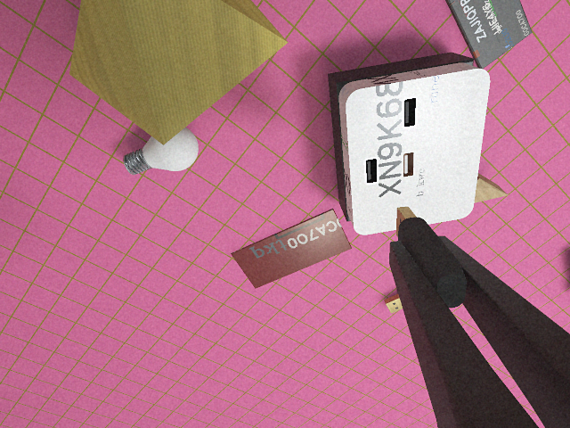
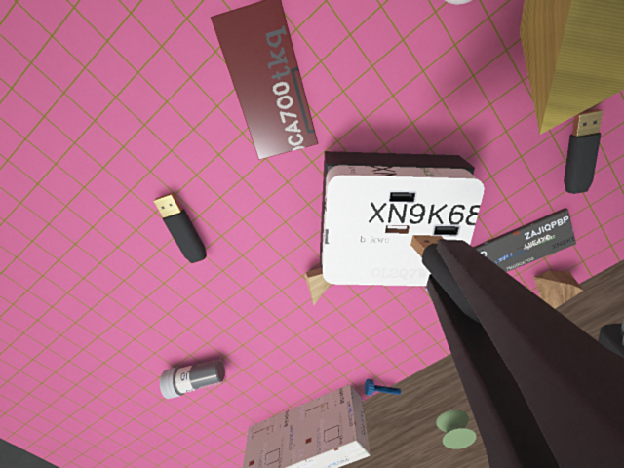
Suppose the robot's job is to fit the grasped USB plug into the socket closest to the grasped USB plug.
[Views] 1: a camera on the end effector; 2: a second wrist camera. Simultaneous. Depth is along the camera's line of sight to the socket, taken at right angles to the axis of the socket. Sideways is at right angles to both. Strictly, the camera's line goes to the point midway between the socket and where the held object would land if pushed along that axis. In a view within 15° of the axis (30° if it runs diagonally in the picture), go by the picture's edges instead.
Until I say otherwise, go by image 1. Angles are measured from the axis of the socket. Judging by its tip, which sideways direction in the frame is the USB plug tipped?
Right

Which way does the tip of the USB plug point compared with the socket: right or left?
Right

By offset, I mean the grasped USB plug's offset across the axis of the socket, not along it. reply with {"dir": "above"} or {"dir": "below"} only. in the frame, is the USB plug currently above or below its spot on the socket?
{"dir": "below"}

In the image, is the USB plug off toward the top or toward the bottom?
Bottom

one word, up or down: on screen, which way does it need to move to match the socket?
up

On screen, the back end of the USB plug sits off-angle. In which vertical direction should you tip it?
Down
